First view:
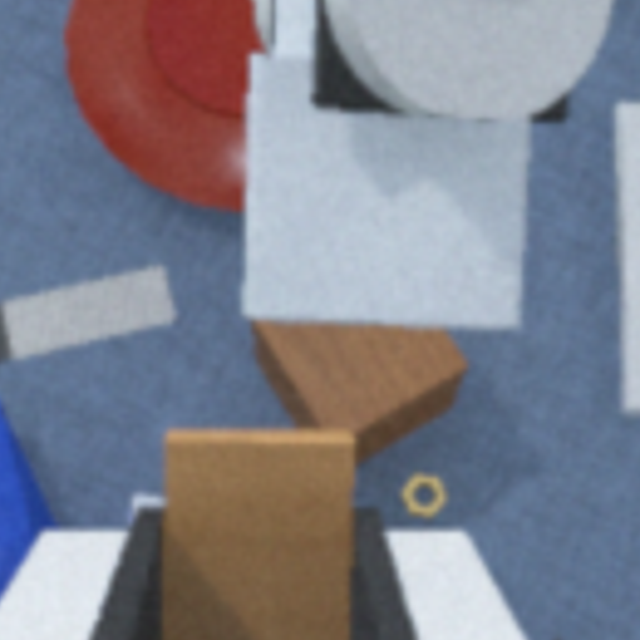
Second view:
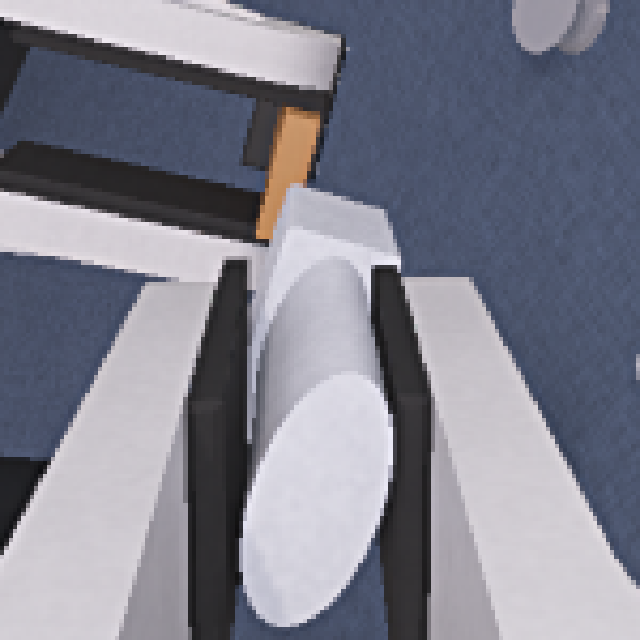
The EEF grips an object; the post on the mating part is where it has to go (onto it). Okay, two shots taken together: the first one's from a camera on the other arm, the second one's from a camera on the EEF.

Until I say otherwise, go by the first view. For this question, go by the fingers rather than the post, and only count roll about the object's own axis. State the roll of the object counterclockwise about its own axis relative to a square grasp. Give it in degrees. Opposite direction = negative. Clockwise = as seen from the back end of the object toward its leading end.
-17
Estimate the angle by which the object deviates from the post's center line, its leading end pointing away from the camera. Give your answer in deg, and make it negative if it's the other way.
-1
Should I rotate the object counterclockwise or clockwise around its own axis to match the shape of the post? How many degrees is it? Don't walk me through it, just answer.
Counterclockwise, 4°
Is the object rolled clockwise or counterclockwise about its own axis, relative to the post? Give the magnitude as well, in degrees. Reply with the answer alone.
Clockwise, 4°
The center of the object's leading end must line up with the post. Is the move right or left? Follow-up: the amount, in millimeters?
Left, 8 mm
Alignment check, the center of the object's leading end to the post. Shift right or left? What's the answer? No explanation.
Left
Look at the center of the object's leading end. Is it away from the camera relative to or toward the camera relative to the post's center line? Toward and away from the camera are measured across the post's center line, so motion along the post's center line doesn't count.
Away
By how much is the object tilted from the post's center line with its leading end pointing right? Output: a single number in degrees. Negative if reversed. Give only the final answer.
0
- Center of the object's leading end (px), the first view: (381, 317)
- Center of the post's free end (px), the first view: (260, 436)
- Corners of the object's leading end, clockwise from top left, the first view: (253, 304), (506, 313), (520, 331), (243, 320)
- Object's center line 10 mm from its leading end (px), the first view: (387, 164)
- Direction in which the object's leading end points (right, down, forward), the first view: [-0.05, 0.99, 0.14]
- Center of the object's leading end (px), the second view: (309, 290)
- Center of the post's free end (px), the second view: (287, 179)
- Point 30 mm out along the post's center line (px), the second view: (281, 260)
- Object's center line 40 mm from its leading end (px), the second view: (316, 492)
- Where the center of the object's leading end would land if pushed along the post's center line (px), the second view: (309, 269)
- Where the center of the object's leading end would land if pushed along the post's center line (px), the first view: (377, 425)
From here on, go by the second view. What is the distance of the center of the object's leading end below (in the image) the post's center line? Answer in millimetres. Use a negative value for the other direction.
+8
